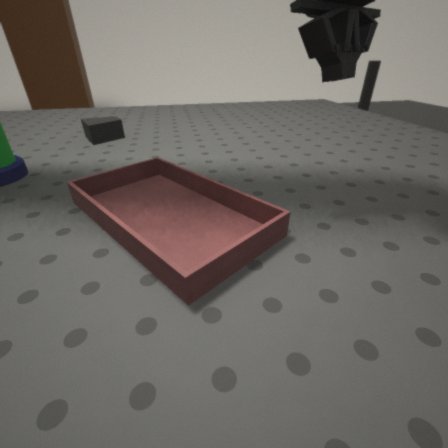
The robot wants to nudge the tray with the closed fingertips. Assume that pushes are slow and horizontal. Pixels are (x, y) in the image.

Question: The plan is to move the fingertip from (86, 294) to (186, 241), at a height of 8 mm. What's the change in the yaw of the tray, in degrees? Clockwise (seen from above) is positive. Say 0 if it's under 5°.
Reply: -26
